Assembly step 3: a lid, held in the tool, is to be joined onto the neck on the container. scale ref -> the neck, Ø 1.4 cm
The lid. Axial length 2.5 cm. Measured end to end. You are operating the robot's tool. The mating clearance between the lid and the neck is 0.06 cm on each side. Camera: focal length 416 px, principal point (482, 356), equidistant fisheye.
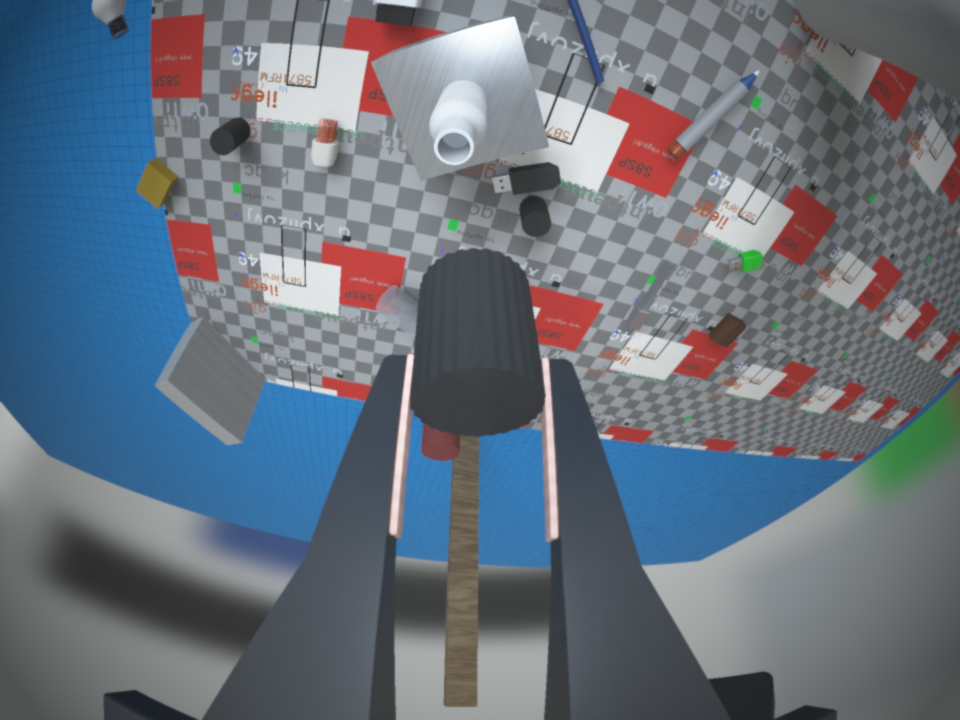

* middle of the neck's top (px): (453, 147)
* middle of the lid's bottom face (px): (474, 290)
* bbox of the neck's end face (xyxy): [433, 129, 473, 165]
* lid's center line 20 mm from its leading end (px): (477, 379)
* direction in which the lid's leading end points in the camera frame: [-0.03, -0.80, 0.60]
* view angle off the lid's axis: 43.9 deg
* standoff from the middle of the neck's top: 0.082 m
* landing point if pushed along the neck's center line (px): (478, 147)
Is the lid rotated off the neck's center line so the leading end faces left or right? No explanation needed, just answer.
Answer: left
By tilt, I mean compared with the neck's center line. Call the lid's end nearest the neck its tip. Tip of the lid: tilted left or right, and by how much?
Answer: Left by 2.7°
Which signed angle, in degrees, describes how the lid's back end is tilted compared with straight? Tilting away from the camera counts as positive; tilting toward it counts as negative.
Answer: +5.1°
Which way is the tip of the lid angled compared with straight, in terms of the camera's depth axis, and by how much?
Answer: Toward the camera, 5.1°
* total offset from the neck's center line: 0.009 m
